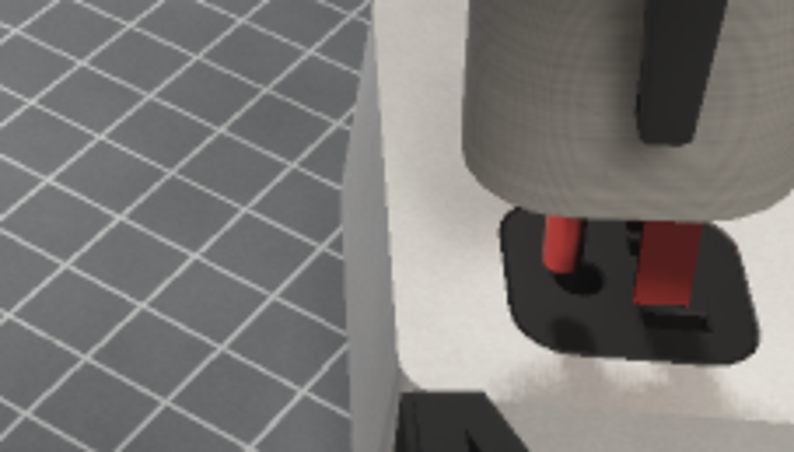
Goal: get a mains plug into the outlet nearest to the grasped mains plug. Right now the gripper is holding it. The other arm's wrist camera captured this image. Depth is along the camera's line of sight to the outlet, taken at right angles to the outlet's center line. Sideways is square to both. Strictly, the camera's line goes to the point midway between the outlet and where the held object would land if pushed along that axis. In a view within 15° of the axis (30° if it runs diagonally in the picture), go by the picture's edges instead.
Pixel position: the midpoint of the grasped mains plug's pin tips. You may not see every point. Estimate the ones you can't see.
[612, 264]

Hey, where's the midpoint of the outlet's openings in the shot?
[627, 280]

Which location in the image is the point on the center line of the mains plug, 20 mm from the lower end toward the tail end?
[629, 130]

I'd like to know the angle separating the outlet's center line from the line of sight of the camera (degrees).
50 deg

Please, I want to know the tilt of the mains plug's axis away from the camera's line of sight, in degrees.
49 deg

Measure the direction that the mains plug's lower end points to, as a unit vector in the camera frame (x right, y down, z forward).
[0.05, 0.74, 0.68]

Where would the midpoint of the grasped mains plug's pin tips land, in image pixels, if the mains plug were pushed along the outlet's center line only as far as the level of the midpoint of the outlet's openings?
[601, 300]

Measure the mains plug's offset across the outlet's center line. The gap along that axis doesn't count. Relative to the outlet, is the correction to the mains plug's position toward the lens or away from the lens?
Away from the lens

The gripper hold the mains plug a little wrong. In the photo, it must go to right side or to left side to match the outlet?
Right side

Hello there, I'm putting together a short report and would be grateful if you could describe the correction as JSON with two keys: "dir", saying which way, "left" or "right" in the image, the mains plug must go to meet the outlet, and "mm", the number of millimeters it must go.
{"dir": "right", "mm": 2.2}

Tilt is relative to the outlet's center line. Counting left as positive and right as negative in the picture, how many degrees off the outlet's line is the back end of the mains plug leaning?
7°

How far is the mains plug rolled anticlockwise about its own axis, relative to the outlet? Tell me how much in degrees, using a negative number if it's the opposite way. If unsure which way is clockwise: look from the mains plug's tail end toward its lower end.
-4

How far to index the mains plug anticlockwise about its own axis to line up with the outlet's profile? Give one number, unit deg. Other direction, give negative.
4
